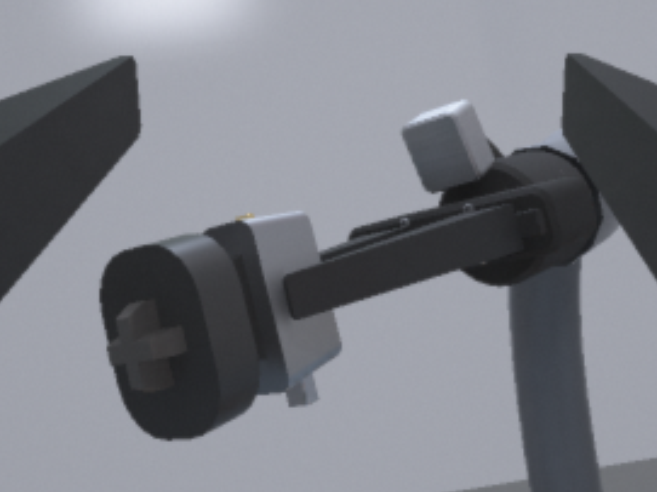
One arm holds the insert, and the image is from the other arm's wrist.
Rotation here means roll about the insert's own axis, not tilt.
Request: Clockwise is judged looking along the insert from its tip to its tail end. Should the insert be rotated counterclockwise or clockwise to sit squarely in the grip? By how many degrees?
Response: 0 degrees
